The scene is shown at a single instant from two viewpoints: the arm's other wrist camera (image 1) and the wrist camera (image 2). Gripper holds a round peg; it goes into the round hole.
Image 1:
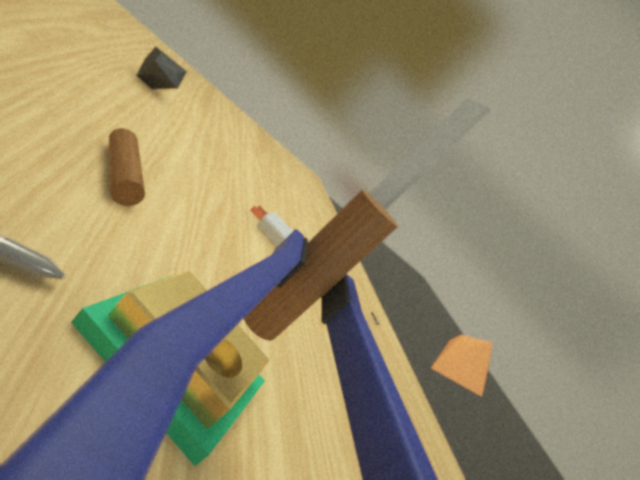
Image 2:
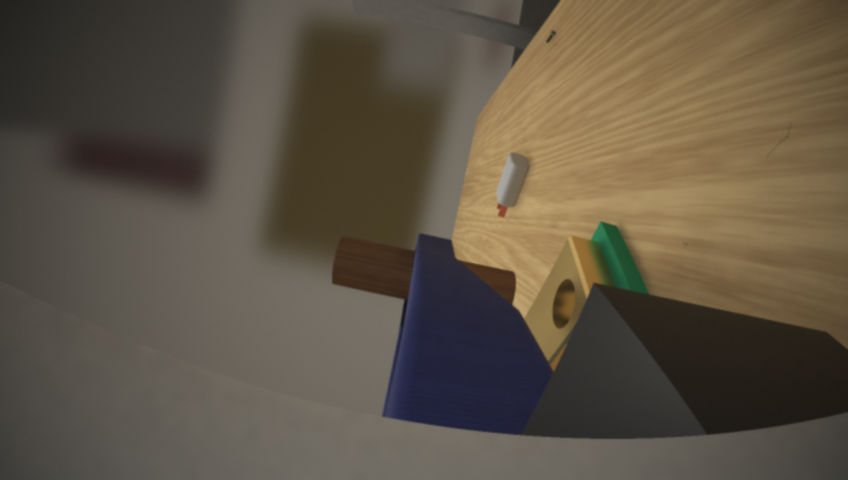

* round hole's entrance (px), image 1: (222, 355)
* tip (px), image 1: (259, 321)
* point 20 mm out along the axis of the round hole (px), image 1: (254, 325)
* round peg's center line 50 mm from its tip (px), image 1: (352, 234)
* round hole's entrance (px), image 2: (563, 303)
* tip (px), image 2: (507, 294)
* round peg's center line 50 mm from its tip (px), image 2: (374, 267)
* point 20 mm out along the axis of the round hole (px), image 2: (516, 295)
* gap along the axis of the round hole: 23.7 mm
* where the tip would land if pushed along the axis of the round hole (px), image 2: (563, 305)
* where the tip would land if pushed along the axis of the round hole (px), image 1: (222, 357)
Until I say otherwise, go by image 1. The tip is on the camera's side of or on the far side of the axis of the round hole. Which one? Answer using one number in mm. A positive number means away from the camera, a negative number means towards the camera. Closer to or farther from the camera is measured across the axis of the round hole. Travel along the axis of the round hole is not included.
-0.9
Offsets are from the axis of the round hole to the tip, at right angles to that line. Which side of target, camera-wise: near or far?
Near.
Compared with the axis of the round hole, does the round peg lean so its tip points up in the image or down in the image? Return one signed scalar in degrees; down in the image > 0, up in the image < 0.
0
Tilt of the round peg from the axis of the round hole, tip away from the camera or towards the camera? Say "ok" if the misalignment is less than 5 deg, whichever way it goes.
ok
